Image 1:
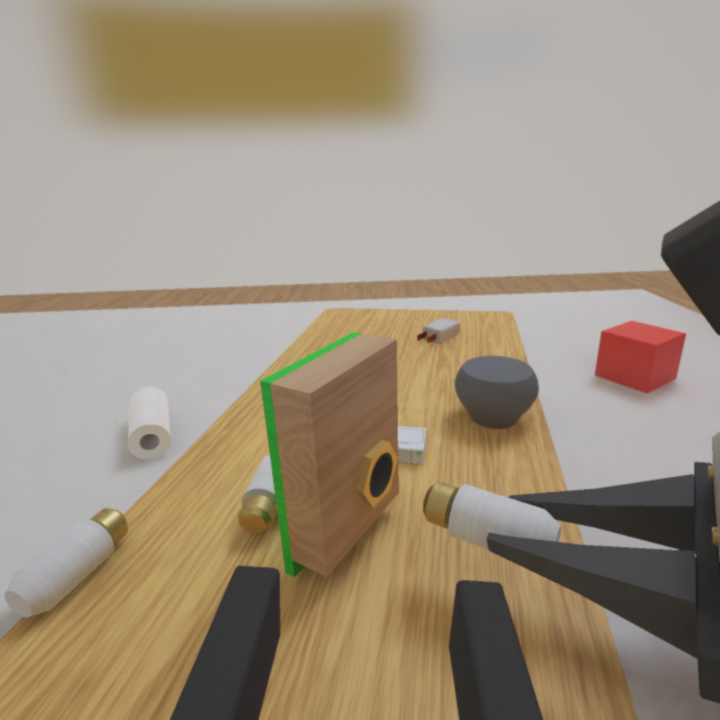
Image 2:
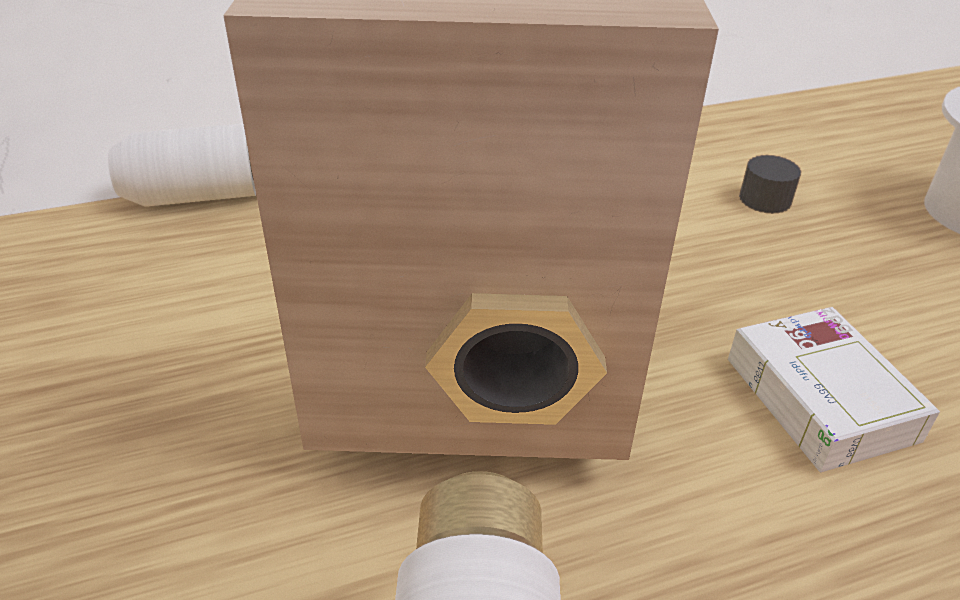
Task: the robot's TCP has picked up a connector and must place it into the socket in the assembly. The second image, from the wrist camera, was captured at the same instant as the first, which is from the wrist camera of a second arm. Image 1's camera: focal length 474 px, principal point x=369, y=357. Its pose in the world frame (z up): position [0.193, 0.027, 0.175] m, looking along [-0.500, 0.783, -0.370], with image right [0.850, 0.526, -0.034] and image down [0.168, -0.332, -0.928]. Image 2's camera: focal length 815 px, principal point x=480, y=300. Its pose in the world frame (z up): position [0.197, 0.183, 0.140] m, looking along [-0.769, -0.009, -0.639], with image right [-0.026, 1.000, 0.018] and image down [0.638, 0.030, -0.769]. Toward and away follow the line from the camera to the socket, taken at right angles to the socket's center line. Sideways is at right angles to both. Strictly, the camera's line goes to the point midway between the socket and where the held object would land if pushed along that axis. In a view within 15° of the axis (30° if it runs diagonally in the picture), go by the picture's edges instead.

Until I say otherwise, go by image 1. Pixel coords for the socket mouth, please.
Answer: x=381, y=474
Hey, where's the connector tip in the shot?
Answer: x=429, y=499
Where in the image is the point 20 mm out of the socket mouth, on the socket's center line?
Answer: x=419, y=487
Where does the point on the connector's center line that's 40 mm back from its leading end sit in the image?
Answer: x=520, y=531
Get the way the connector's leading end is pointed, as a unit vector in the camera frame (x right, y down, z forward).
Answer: [-0.85, -0.17, 0.50]
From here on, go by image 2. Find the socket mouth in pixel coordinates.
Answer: x=516, y=370
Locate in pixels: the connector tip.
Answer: x=481, y=497
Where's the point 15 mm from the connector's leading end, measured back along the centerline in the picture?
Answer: x=478, y=588
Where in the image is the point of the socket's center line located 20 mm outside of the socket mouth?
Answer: x=517, y=459
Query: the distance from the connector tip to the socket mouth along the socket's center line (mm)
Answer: 28 mm
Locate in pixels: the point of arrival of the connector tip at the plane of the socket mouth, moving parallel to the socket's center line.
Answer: x=484, y=369
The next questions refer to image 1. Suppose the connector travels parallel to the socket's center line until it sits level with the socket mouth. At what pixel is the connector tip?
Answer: x=375, y=481
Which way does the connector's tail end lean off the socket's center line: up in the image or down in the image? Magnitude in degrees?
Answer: 0.0 degrees
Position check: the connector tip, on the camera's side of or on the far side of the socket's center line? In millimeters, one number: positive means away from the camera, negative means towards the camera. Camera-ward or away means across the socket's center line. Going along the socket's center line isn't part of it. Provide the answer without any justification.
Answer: -4
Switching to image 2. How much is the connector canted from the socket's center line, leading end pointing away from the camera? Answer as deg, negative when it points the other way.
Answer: 0.0
